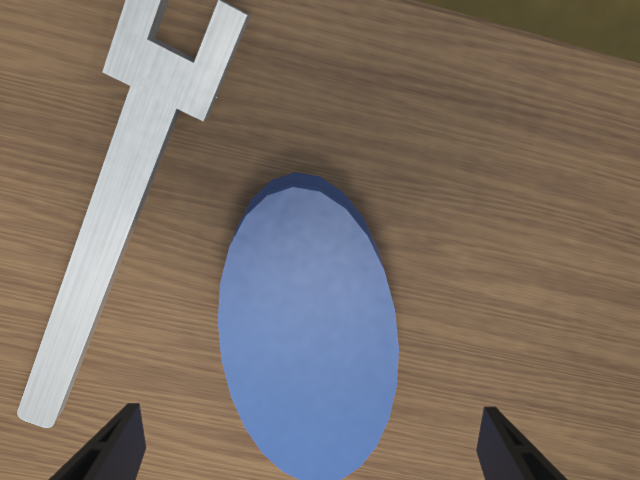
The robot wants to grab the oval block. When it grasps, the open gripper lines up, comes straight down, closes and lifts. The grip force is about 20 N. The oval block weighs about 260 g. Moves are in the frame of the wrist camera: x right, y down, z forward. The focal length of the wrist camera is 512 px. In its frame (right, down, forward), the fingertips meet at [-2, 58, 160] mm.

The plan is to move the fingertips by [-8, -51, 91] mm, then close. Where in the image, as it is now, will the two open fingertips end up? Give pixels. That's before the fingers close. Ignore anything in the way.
[190, 253] and [405, 256]

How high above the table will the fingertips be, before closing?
7 mm

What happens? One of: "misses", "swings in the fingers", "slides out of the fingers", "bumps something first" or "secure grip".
secure grip
